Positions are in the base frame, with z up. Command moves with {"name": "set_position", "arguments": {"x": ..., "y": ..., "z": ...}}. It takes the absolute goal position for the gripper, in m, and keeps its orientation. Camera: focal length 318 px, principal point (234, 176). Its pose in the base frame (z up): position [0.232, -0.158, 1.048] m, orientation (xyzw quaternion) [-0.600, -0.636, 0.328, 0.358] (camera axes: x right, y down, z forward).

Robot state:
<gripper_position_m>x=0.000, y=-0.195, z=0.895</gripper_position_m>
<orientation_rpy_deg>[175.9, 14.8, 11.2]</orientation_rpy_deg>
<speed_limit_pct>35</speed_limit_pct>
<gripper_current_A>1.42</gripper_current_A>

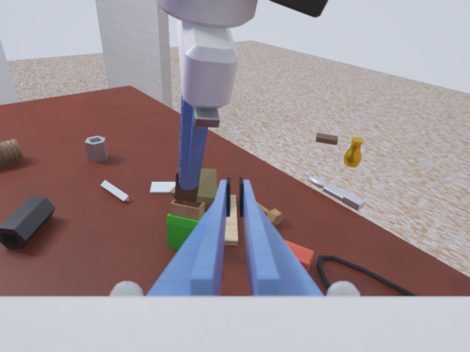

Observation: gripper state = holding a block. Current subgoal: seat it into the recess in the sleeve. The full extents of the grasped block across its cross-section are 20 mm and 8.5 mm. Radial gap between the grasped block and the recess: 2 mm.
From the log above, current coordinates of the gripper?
x=0.000, y=-0.195, z=0.895

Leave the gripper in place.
{"name": "set_position", "arguments": {"x": 0.000, "y": -0.195, "z": 0.895}}
